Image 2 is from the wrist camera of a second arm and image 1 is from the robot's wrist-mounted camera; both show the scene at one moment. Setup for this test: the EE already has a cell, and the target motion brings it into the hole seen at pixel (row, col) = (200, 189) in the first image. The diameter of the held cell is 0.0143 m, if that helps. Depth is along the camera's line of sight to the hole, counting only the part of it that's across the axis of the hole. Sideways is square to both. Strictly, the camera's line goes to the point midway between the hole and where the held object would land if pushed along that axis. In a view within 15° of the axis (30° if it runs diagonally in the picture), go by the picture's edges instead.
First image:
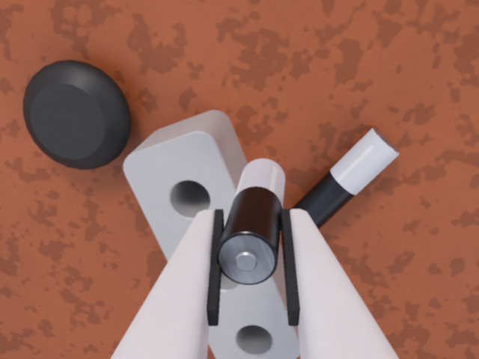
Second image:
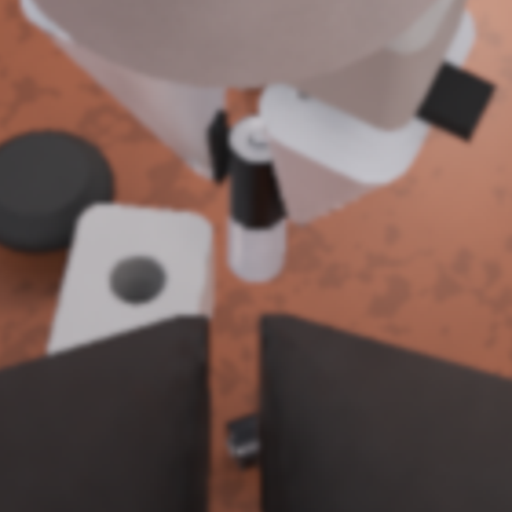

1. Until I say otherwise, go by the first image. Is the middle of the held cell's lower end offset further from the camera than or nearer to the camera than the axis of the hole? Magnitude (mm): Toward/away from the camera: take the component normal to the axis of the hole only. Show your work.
The first image: leading end at (263, 178), hole at (189, 200)
The second image: leading end at (256, 258), hole at (137, 279)
Let g be the gap along the axis, d the offset away from the first image's camera, and s the offset to the right in the first image
s ≈ 20.7 mm
In the first image it looks -17.8 mm out along the axis: 0.47 g + 0.88 d - 0.11 s = -17.8
In the second image it looks 1.1 mm out along the axis: 0.54 g - 0.43 d - 0.73 s = 1.1
Solving: g = 11.2 mm, d = -23.6 mm
Answer: Nearer, 23.6 mm
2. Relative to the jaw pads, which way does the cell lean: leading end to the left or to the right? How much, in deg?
Right, 6°
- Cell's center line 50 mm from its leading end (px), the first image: (246, 259)
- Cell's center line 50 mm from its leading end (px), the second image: (259, 138)
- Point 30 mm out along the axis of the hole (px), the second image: (128, 213)
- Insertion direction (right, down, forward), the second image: [0.02, 0.59, 0.81]
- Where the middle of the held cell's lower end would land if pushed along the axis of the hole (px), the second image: (255, 282)
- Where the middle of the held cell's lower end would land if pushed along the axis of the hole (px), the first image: (266, 166)
